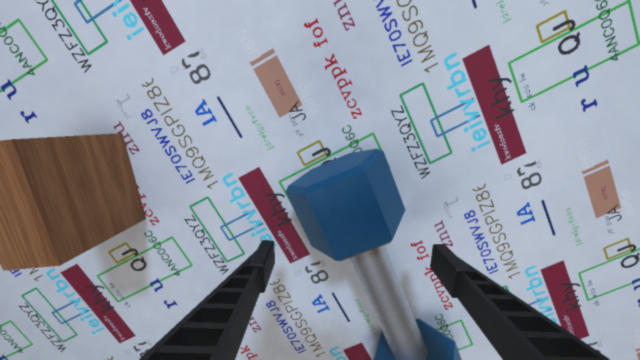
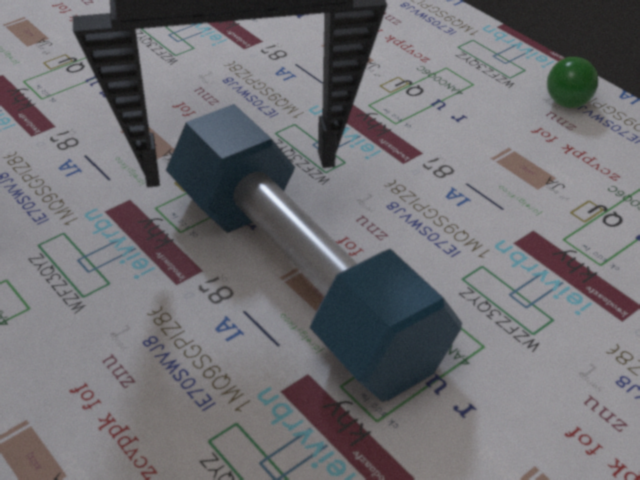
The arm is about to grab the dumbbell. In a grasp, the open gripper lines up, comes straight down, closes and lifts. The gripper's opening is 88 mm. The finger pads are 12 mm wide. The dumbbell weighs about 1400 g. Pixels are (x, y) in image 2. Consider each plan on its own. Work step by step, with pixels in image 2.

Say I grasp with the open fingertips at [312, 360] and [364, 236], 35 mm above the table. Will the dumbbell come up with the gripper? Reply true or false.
Way in: clear.
The fingers overlap it by 21 mm from their tips.
They meet a corner or a slope.
That's too steep for friction to hold.
Answer: false

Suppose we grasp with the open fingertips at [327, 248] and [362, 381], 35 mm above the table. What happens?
Way in: a finger hits the dumbbell at [312, 234].
Answer: A finger hits the dumbbell on the way in.
